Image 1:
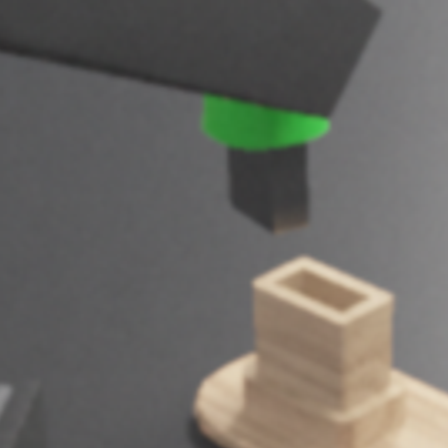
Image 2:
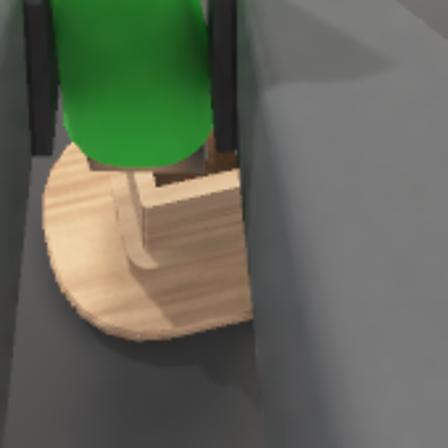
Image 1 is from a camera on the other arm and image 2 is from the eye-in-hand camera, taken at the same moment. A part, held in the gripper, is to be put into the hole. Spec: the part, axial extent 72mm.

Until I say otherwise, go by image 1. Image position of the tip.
[269, 216]
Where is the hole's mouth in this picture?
[322, 289]
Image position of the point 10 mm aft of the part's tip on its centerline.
[266, 148]
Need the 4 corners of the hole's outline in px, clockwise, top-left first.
[272, 282], [303, 267], [372, 297], [341, 313]
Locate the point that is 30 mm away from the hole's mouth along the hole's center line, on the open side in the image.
[319, 87]
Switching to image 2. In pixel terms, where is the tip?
[149, 149]
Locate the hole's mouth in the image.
[205, 150]
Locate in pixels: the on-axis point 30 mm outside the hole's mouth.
[211, 25]
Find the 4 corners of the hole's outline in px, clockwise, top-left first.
[144, 138], [253, 114], [267, 162], [156, 187]
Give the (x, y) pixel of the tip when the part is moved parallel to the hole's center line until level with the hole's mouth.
[150, 185]
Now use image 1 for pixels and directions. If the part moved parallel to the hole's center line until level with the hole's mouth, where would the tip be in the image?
[271, 280]
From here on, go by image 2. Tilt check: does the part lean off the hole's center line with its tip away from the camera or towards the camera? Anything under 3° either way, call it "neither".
neither
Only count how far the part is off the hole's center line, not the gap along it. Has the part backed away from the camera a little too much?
No
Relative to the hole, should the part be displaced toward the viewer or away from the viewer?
Away from the viewer
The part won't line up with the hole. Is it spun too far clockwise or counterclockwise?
It's spun 16° too far clockwise.
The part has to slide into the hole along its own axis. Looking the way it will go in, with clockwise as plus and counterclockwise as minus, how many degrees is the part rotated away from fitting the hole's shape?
+16°
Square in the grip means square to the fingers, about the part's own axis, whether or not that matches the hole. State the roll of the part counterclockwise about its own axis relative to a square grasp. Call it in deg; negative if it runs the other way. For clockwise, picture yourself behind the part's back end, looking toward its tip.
-4
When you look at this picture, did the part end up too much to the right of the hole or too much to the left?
left
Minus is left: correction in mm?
6.4 mm
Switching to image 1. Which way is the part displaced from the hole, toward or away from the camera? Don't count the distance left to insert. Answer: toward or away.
away
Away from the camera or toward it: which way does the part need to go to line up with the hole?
toward
